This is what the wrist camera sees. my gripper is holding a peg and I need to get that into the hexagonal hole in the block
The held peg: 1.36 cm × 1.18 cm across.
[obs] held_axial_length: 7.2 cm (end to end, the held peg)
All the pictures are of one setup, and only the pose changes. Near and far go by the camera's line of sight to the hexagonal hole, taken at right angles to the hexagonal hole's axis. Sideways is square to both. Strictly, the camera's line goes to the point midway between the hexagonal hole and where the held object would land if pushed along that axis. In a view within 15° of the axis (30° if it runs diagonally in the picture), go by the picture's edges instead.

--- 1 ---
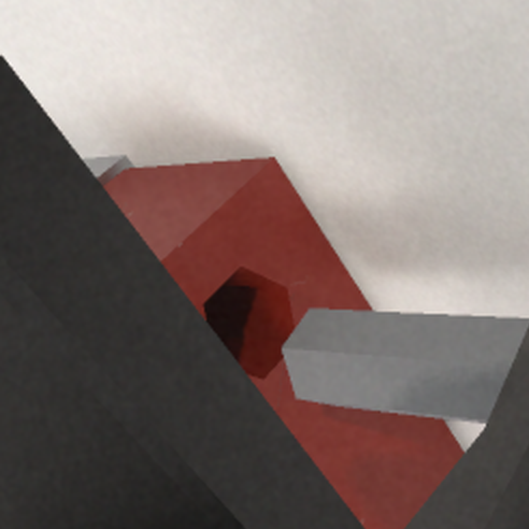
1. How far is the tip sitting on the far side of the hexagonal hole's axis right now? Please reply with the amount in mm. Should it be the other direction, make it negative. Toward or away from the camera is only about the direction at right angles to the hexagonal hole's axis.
2.7

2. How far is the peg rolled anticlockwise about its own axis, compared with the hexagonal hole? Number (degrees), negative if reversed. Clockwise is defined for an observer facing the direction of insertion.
7

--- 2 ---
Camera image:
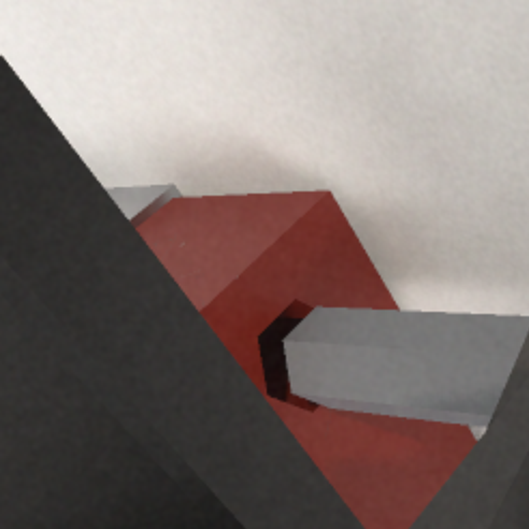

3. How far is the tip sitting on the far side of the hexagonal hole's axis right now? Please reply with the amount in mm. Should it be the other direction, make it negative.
0.0

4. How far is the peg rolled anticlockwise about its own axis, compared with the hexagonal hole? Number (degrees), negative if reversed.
0

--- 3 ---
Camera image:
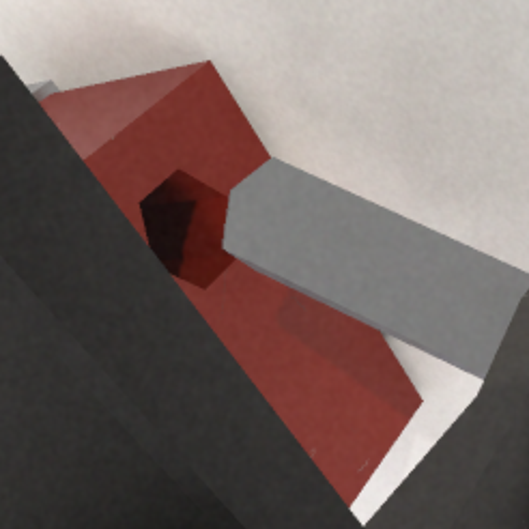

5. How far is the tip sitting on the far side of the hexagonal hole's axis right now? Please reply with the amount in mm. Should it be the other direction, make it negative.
-5.9

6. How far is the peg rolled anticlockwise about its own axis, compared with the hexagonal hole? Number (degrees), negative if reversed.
-1

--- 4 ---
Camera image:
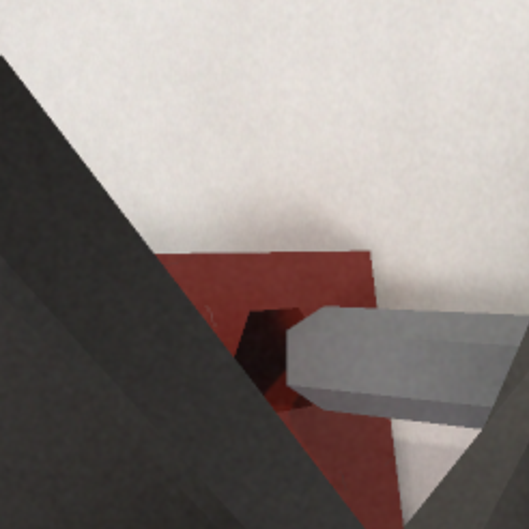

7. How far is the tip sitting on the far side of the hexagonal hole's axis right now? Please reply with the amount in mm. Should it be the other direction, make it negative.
2.6

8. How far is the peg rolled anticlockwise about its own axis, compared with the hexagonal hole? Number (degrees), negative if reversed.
24

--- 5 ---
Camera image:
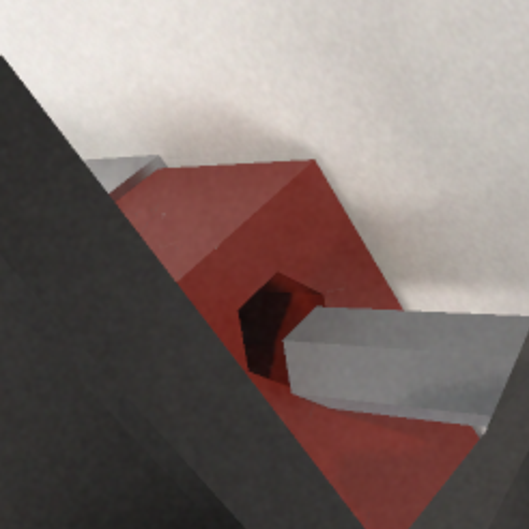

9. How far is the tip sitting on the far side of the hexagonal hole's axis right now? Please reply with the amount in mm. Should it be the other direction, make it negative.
3.7

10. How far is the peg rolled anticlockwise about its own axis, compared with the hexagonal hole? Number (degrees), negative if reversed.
0

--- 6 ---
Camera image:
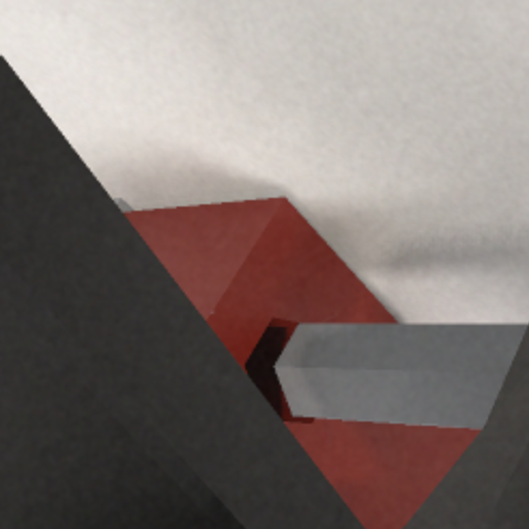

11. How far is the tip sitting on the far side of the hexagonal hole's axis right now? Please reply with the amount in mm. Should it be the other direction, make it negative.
-0.2

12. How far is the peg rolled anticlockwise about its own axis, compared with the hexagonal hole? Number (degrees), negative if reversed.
0

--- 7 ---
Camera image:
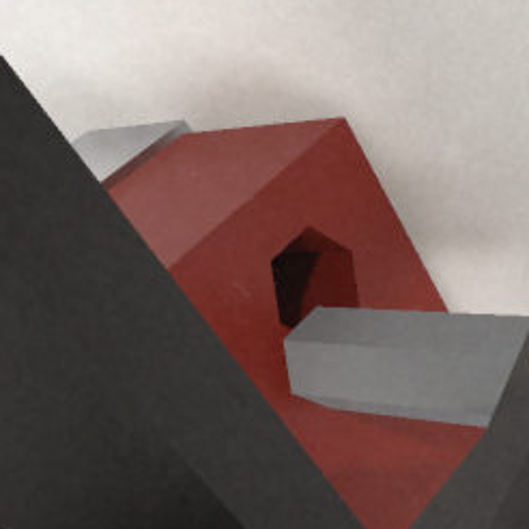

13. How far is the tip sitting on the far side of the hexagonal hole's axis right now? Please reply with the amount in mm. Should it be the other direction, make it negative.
0.1

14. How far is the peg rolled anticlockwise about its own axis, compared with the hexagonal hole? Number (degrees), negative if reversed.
0

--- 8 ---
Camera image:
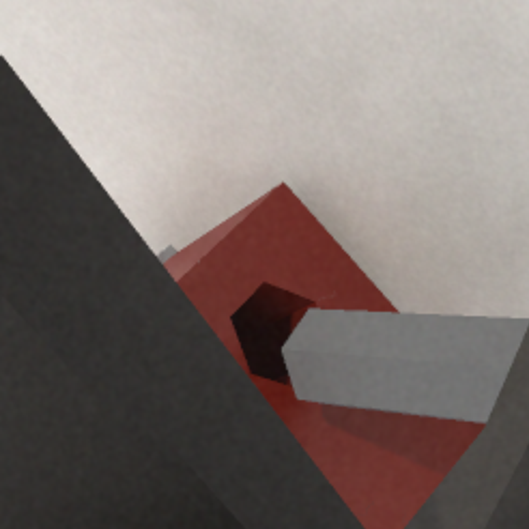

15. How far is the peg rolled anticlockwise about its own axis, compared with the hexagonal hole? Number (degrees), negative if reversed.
10
